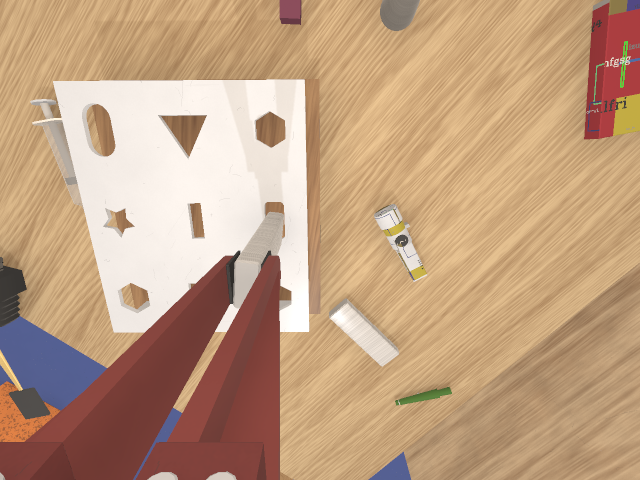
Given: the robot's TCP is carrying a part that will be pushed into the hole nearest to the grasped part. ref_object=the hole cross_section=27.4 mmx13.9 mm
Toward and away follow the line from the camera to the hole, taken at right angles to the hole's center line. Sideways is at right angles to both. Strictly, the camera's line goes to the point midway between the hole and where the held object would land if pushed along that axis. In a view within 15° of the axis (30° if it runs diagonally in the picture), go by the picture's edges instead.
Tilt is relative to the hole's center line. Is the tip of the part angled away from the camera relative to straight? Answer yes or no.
no
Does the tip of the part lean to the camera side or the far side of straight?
It leans to the camera side, by 3°.
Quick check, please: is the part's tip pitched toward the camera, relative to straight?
Yes
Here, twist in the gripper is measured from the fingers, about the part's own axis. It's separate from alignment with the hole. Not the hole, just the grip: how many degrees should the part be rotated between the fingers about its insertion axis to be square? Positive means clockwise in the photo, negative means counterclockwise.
-8°
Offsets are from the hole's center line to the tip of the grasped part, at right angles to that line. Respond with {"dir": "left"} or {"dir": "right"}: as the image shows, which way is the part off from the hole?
{"dir": "right"}
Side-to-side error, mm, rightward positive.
3.0 mm
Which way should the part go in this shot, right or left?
It should go left.
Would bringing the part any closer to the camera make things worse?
No
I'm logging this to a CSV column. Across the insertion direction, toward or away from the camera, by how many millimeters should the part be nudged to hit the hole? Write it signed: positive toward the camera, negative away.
4.8
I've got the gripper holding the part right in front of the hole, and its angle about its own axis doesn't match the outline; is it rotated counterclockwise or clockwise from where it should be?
It's rotated 8° clockwise from where it should be.
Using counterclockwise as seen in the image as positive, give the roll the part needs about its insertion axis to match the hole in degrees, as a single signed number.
8
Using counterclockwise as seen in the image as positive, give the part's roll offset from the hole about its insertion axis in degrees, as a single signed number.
-8
